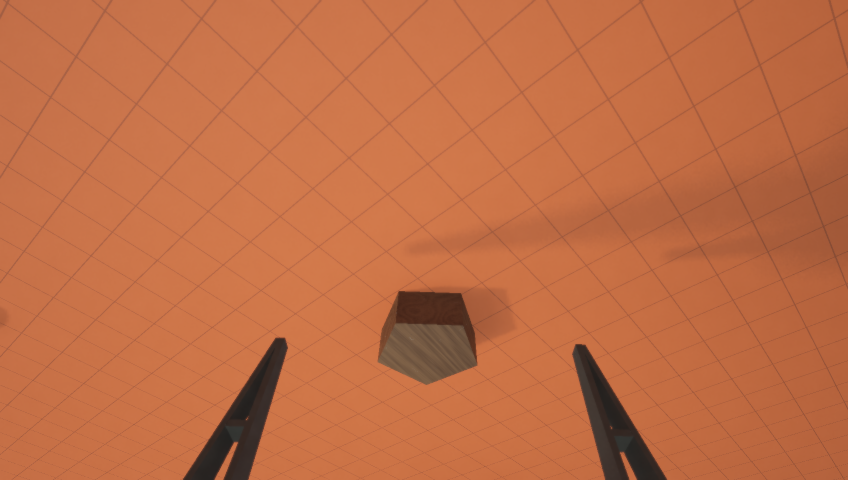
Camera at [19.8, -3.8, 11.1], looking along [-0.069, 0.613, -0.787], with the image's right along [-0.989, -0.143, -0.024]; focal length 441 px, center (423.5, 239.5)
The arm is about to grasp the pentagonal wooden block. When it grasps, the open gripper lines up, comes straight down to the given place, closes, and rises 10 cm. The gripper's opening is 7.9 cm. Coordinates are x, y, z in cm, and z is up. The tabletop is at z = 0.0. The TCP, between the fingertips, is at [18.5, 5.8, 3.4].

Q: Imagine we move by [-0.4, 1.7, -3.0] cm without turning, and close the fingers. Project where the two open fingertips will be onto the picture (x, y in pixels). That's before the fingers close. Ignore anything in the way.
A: [324, 306] and [547, 311]

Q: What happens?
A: It's held firmly, and lifts cleanly.

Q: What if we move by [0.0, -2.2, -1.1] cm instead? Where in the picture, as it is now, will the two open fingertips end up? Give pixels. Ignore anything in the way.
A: [293, 257] and [592, 263]
